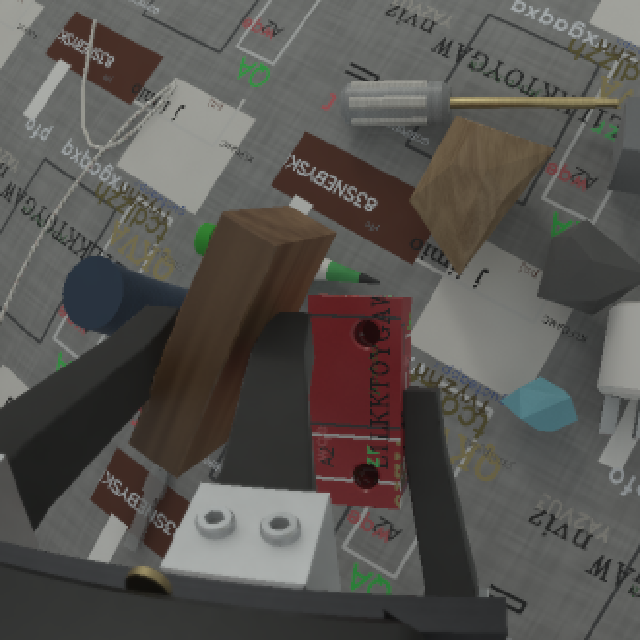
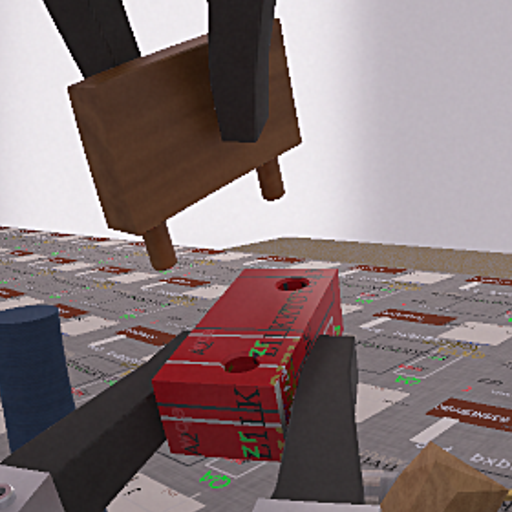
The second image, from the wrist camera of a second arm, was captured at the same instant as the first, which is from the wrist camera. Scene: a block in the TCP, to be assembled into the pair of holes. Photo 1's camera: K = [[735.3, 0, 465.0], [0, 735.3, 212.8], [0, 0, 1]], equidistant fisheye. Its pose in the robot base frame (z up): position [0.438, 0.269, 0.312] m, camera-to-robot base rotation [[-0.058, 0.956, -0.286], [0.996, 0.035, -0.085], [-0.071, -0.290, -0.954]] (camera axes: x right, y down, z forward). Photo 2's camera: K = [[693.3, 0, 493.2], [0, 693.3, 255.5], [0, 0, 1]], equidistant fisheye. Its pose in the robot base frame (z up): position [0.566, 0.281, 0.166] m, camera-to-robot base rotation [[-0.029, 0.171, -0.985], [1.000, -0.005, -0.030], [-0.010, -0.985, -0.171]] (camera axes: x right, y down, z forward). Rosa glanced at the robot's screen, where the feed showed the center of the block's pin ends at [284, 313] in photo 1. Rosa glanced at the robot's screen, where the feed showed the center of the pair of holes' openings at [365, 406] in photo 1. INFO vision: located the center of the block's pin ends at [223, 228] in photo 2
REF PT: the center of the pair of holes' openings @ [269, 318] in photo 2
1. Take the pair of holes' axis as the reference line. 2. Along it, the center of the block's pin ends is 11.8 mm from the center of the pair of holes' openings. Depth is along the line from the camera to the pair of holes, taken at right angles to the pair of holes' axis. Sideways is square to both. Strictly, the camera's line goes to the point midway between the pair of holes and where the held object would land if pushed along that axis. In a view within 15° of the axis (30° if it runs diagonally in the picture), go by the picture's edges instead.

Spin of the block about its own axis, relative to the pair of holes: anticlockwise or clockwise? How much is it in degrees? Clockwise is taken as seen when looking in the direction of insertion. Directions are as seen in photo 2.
27.6° clockwise
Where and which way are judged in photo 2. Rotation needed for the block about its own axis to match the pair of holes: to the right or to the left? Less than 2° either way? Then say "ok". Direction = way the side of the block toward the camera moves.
right
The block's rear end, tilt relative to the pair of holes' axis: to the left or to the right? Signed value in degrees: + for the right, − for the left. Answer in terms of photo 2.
-7.4
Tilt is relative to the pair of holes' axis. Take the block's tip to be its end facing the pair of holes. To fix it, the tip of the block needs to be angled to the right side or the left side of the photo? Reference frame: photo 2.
It needs to be angled to the left side.
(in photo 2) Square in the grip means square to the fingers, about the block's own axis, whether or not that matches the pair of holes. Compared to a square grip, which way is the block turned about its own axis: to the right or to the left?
left
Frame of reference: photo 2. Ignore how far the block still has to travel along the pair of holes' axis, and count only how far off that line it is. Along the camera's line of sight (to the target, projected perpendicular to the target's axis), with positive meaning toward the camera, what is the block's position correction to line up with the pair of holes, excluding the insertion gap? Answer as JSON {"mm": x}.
{"mm": 28}
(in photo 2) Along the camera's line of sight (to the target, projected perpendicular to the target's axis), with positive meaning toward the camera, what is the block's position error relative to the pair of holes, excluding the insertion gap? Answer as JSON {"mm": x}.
{"mm": -28}
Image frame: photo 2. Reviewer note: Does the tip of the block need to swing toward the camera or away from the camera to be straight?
The tip needs to swing 6.1° toward the camera.
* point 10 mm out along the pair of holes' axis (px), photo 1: [357, 413]
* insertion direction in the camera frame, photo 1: [0.07, 0.10, 0.99]
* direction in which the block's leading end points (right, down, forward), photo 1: [0.15, -0.04, 0.99]
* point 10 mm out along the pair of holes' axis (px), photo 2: [263, 273]
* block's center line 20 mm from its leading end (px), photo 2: [202, 150]
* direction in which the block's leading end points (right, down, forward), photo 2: [0.08, 0.87, 0.49]
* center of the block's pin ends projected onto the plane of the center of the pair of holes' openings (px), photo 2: [229, 275]
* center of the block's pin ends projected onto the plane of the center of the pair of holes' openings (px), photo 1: [299, 311]
